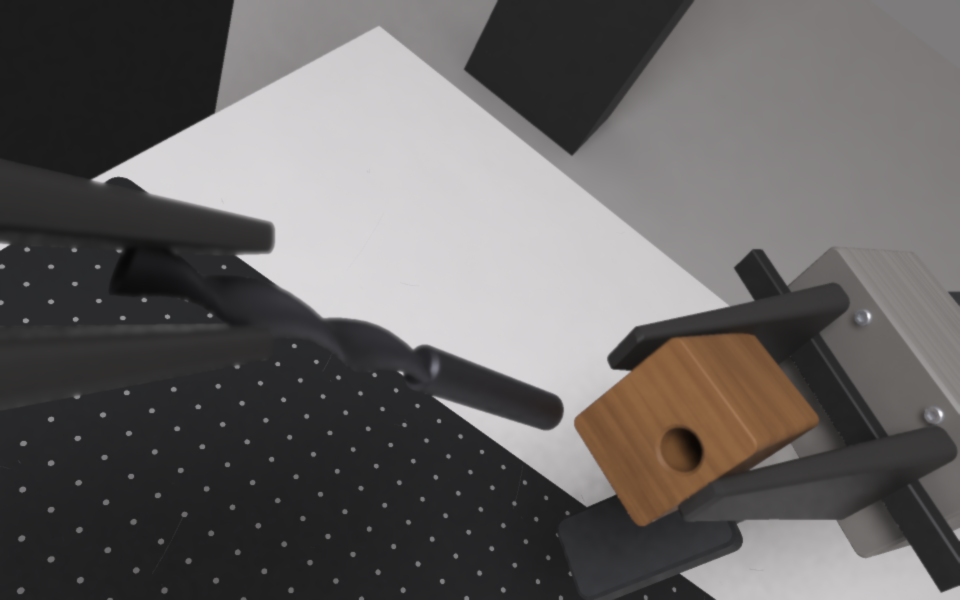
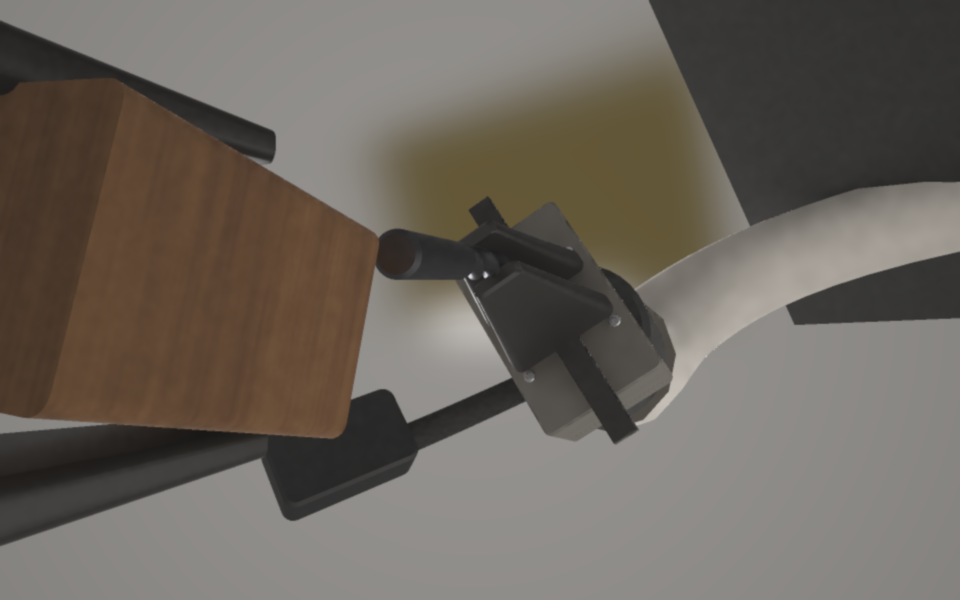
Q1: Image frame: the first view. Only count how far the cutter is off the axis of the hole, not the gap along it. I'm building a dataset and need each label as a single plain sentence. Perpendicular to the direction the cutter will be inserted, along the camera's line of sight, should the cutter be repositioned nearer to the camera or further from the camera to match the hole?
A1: It should be repositioned nearer to the camera.

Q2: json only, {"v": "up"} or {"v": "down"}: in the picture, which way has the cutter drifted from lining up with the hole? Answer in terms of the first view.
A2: {"v": "up"}

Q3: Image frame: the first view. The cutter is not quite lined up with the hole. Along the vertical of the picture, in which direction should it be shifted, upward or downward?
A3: Downward

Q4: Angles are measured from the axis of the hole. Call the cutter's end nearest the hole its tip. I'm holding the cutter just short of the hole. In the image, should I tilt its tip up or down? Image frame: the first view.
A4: Up

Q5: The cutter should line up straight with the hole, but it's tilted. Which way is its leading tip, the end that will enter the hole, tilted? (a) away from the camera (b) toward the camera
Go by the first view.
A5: a

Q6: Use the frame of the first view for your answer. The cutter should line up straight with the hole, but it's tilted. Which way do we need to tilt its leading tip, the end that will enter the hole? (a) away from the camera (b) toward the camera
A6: b

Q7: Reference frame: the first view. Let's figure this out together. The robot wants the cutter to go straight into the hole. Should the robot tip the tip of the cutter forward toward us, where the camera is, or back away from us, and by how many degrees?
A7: Forward toward us, 6.7 degrees.
